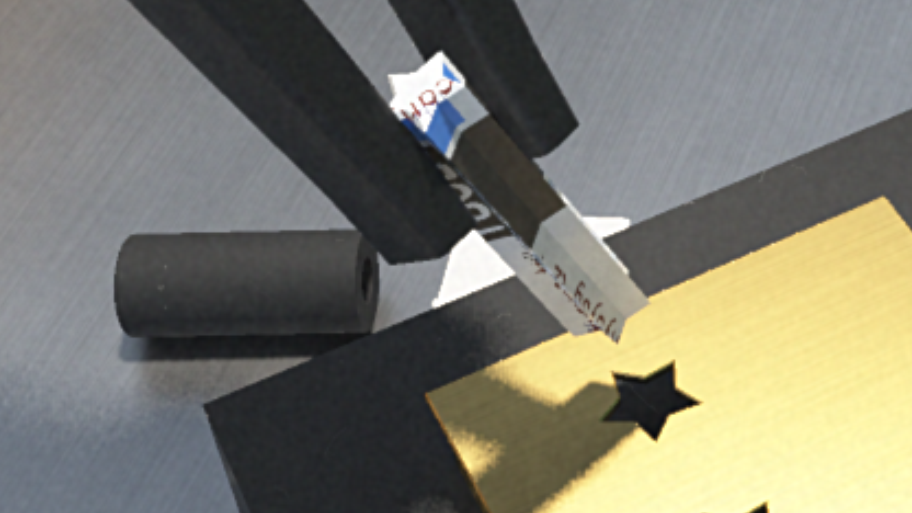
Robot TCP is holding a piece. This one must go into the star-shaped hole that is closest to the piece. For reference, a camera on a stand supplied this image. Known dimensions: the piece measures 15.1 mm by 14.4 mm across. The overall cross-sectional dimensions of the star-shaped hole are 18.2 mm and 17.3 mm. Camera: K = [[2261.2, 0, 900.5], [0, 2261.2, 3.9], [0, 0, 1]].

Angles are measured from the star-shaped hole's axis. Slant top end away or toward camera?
away
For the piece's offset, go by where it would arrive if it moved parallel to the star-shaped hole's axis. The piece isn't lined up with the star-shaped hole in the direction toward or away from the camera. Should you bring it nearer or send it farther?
Nearer
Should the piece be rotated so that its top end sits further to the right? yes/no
yes
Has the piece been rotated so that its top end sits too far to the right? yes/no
no
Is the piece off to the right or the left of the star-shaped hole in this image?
The left
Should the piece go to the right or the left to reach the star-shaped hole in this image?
The right
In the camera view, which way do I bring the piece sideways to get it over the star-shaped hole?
To the right
